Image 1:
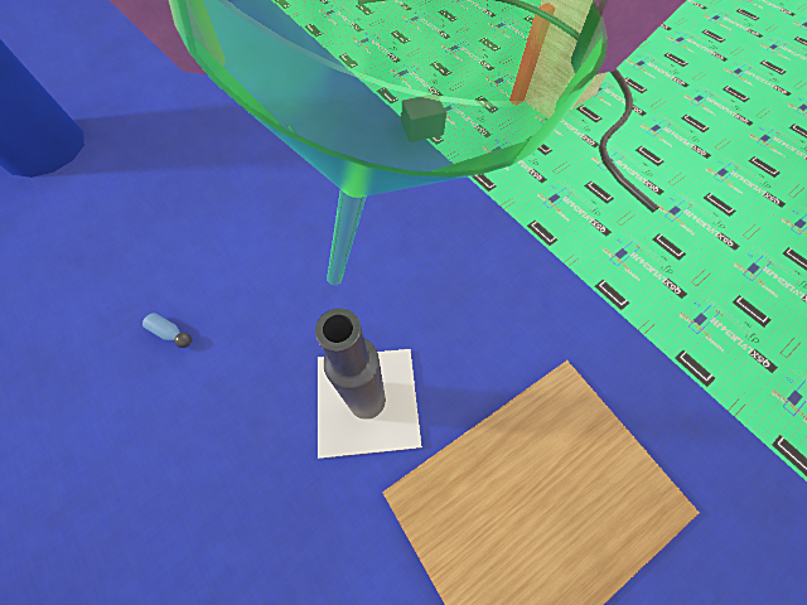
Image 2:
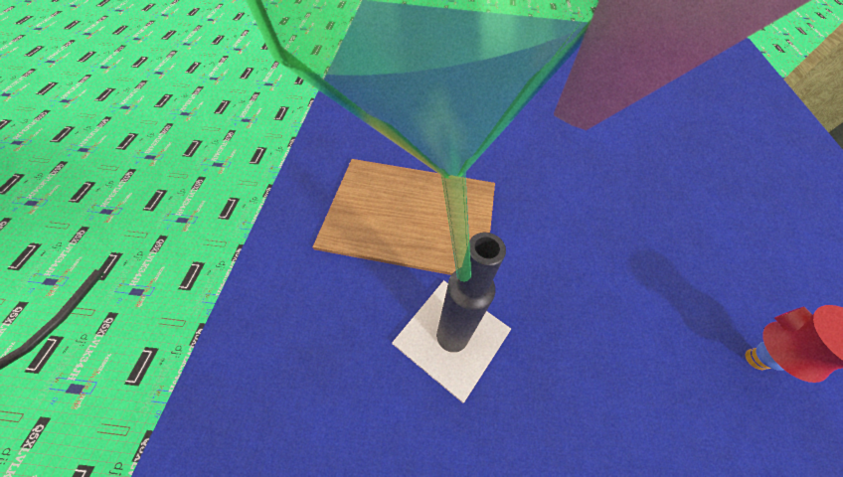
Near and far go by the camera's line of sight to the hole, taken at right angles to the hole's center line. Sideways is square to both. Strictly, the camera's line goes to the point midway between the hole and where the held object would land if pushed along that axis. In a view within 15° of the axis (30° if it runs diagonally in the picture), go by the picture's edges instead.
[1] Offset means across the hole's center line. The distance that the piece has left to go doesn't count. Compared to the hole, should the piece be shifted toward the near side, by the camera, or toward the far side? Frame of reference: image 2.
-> Toward the far side, 17 mm.
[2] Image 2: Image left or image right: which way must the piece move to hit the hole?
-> Image right
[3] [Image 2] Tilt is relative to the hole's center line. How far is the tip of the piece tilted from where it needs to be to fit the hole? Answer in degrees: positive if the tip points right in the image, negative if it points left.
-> +13.7°
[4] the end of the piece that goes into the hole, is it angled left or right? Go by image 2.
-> right
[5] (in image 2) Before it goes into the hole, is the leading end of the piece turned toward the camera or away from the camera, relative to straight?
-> toward
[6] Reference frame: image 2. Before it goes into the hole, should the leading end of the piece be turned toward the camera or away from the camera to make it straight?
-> away
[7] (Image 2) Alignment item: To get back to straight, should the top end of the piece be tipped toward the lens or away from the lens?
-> The top end should be tipped 5.6° toward the lens.
